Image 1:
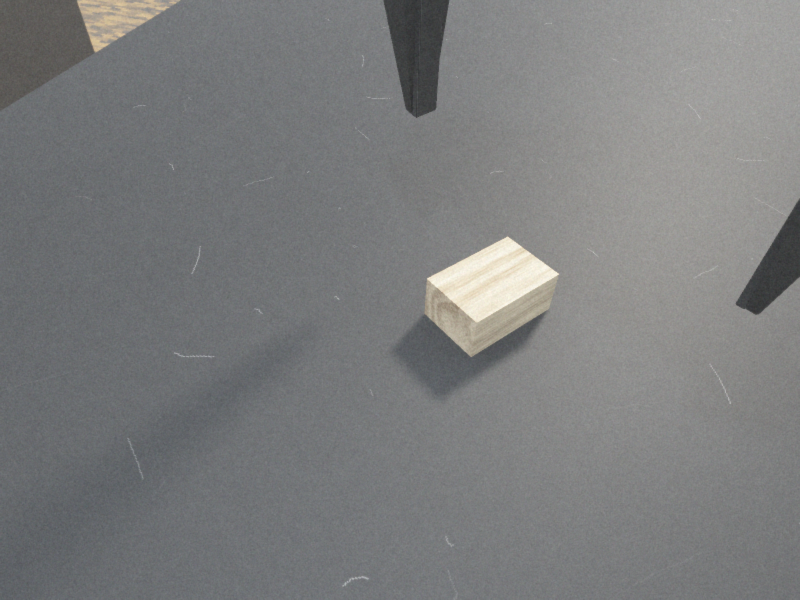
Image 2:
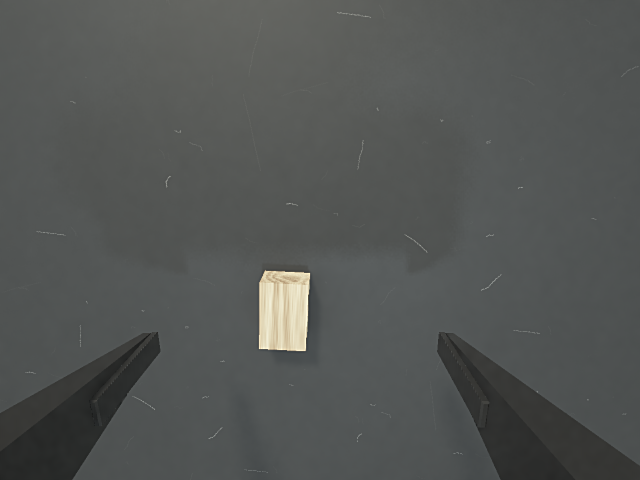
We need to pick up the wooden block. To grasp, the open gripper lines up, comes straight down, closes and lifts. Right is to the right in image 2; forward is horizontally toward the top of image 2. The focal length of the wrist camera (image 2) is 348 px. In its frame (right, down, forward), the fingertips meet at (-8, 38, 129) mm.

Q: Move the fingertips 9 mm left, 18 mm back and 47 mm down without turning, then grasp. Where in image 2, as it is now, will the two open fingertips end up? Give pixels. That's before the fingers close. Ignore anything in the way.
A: (187, 323) and (387, 323)

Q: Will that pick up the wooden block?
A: Yes

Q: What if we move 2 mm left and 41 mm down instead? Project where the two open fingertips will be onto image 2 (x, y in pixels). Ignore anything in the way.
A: (195, 295) and (407, 294)

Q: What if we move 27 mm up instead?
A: (118, 390) and (466, 391)
